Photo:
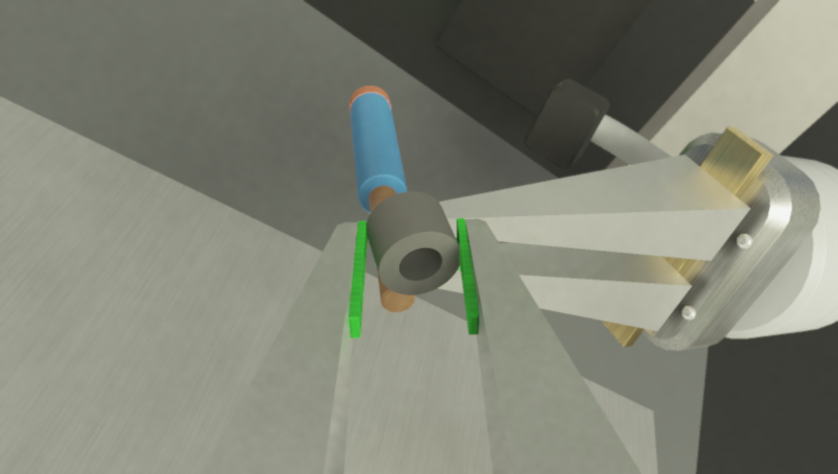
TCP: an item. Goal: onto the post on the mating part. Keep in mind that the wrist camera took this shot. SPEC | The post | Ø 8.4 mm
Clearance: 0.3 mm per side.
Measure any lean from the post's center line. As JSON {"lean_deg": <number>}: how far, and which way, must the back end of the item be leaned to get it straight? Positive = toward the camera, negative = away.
{"lean_deg": 5.7}

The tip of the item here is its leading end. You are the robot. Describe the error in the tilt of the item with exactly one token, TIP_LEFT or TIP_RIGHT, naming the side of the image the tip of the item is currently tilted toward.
TIP_LEFT

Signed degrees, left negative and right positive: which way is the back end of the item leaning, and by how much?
+7.1°

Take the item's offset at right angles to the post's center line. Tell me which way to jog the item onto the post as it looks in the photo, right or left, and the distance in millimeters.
Left, 4.4 millimeters

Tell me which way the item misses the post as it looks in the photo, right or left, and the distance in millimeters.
Right, 4.4 millimeters

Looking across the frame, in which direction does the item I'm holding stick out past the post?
To the right.

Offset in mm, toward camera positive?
27.4 mm
